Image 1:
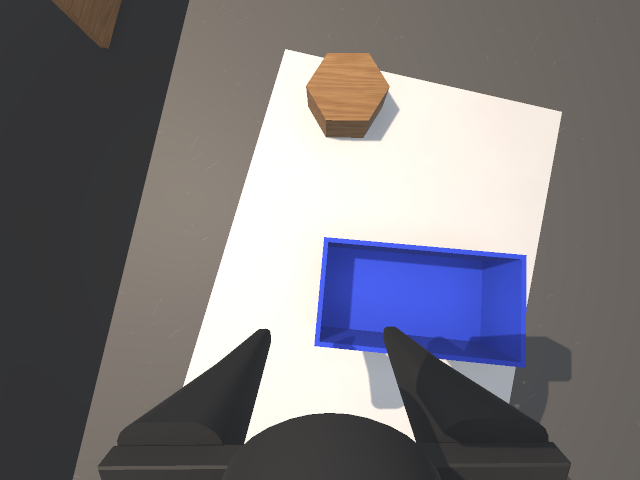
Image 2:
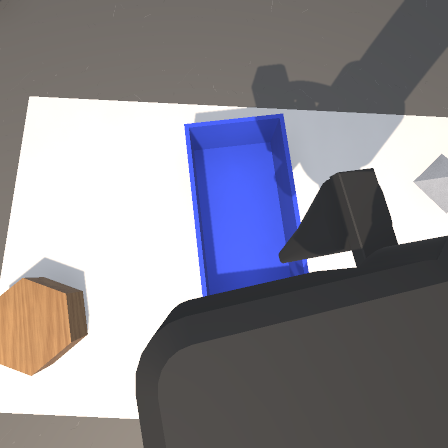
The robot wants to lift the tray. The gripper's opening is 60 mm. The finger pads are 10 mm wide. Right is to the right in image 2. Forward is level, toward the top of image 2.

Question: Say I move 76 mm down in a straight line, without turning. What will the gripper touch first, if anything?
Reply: Nothing
